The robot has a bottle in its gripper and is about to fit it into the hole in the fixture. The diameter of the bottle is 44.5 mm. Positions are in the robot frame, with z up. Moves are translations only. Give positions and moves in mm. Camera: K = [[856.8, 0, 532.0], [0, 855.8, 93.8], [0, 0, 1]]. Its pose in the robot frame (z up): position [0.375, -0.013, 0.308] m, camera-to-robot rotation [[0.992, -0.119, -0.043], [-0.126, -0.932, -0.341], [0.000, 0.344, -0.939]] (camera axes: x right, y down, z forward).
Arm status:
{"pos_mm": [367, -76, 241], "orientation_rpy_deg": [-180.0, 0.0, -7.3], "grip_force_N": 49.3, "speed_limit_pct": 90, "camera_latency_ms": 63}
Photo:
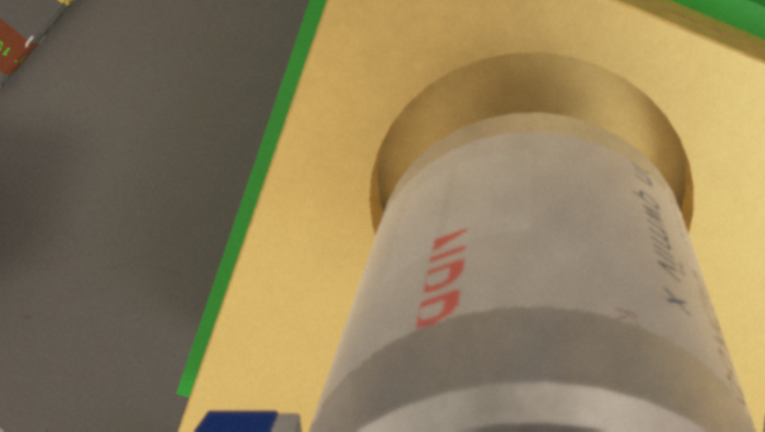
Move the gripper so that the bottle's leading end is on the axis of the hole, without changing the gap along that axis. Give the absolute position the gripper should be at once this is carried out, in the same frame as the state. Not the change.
[367, -76, 241]

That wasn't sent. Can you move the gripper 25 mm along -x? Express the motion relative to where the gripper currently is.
[-25, 0, 0]
